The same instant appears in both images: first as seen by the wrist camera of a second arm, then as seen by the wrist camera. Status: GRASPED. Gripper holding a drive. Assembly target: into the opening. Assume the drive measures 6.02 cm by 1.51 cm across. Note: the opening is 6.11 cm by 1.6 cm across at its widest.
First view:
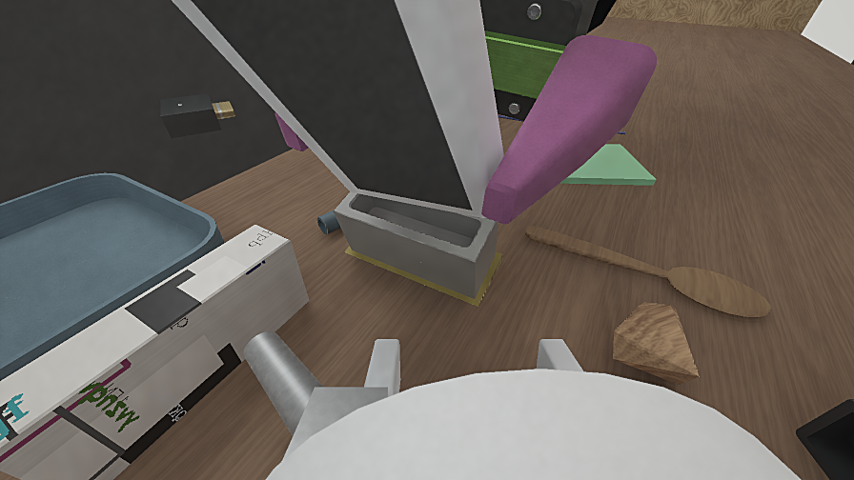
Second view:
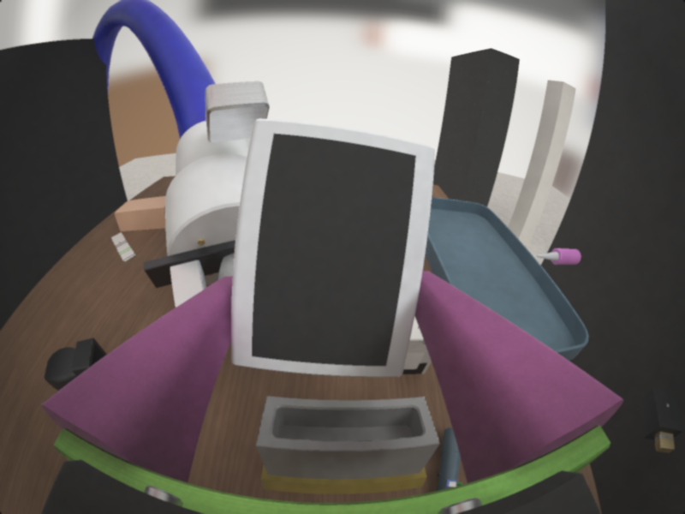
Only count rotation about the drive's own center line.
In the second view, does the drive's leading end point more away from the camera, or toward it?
Away
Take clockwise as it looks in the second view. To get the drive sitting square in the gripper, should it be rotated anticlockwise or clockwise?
Clockwise
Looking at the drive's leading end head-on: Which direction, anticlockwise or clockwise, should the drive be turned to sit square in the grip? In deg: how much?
6 degrees anticlockwise
